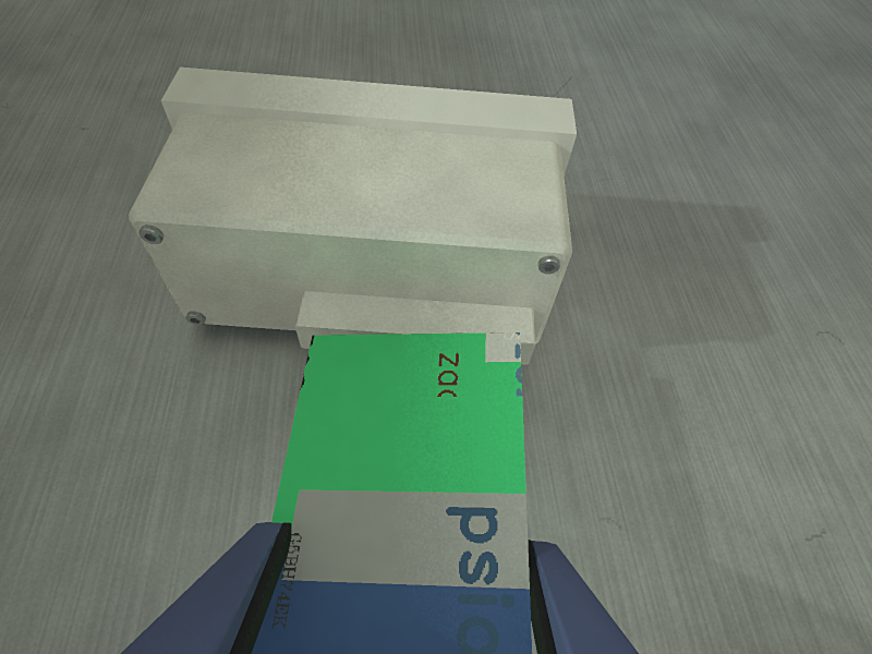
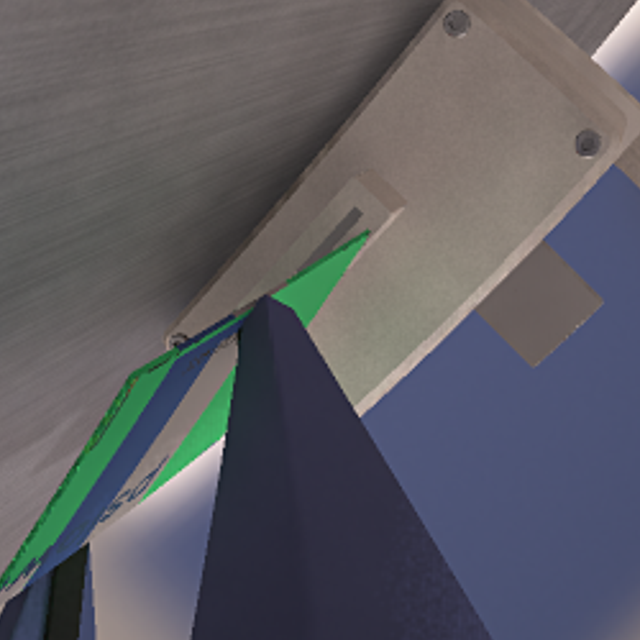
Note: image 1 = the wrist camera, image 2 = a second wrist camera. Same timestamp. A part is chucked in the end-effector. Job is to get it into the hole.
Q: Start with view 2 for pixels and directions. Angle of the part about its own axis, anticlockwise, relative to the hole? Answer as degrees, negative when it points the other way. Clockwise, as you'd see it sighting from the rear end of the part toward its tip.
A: 9
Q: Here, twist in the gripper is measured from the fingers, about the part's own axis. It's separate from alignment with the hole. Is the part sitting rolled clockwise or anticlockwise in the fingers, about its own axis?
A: Anticlockwise
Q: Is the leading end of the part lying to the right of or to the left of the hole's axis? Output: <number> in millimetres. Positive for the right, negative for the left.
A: 7
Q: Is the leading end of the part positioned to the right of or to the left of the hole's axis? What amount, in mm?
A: 7 mm right
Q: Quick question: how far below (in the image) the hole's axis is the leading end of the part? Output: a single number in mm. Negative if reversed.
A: 5
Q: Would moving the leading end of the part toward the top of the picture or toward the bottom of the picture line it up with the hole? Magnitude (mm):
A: 5 mm up
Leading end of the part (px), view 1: (414, 334)
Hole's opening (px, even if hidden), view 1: (415, 346)
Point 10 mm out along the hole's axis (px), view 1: (412, 377)
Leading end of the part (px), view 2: (300, 333)
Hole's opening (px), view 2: (274, 302)
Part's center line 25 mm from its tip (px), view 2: (247, 373)
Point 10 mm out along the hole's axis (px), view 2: (254, 315)
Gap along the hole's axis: 2 mm
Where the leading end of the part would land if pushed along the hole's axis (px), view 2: (303, 330)
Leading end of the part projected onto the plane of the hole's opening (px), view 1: (414, 328)
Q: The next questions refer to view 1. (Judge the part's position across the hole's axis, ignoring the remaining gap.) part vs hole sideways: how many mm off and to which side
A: 1 mm, left
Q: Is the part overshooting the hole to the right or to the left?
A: left
